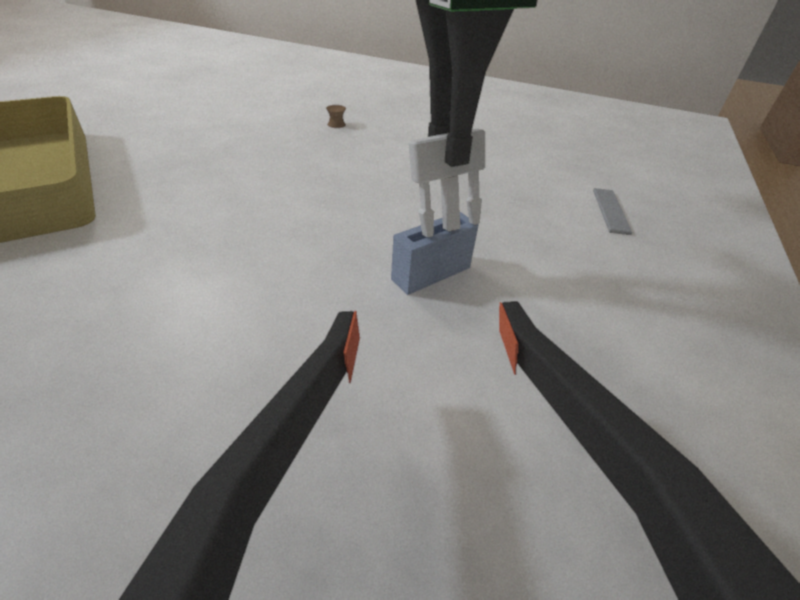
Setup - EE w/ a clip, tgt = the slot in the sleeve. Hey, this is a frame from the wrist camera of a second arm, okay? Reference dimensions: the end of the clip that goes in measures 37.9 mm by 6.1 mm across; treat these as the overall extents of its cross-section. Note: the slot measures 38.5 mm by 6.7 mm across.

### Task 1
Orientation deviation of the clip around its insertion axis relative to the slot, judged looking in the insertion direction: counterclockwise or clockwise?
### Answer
clockwise
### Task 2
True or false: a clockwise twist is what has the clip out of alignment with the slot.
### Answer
True
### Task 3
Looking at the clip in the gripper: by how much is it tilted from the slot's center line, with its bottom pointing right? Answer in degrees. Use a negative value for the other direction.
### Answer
10.8
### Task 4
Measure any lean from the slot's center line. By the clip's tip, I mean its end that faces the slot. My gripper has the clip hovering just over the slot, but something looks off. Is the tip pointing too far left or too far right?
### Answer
Too far right.
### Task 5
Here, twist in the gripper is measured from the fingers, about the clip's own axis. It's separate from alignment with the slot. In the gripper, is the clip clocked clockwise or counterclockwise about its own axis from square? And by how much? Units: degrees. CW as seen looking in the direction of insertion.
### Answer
0.2° counterclockwise
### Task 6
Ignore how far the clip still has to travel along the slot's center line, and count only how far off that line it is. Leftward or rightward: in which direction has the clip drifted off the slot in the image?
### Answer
Rightward
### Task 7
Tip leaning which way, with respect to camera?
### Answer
Toward the camera.
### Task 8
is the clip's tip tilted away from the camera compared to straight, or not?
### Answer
no
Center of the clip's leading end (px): (451,228)
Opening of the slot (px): (437,229)
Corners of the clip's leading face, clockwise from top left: (422,234), (474,220), (480,223), (427,237)
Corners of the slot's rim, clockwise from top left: (406,236), (459,217), (466,222), (413,242)
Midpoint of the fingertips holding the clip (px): (447,156)
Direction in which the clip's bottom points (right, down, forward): [0.10, 0.88, 0.47]
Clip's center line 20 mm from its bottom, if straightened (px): (456,196)
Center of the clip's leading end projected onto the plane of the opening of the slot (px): (451,231)
